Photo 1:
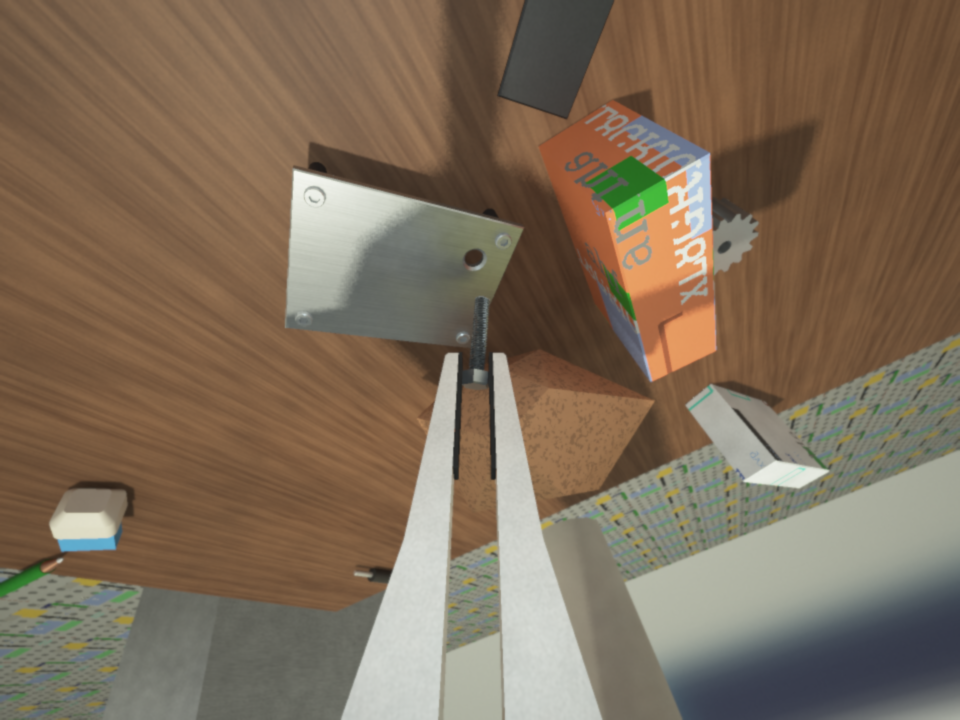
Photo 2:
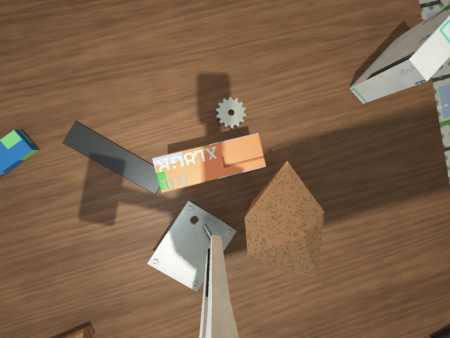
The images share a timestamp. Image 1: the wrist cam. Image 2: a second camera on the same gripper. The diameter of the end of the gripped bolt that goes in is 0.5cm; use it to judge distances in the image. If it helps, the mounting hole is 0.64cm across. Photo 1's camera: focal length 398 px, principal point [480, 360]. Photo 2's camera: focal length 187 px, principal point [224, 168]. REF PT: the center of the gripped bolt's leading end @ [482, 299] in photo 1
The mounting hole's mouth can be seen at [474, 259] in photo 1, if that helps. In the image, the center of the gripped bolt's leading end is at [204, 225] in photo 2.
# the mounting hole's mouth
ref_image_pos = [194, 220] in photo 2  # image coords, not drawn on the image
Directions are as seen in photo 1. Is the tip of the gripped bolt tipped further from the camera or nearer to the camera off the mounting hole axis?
Nearer
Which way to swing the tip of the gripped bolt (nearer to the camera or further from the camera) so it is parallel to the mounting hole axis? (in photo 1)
Further
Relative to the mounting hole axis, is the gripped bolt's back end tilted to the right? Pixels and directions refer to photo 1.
No
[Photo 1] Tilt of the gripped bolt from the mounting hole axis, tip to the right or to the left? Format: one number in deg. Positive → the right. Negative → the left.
24
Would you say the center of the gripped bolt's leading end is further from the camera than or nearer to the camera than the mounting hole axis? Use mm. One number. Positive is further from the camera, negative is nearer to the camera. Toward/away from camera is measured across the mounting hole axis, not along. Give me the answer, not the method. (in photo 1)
8.7
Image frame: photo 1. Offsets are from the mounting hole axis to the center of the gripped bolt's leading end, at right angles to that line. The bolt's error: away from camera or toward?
Away from the camera.
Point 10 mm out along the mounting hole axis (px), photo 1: [481, 276]
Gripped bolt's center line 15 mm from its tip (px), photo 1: [478, 342]
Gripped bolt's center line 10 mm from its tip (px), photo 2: [208, 234]
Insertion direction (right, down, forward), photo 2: [-0.09, -0.06, 0.99]
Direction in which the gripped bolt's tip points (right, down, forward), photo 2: [-0.42, -0.42, 0.80]
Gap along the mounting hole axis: 9.4 mm
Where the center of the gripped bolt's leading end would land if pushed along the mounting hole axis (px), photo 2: [204, 221]
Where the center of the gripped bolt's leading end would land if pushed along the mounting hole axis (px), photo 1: [475, 283]
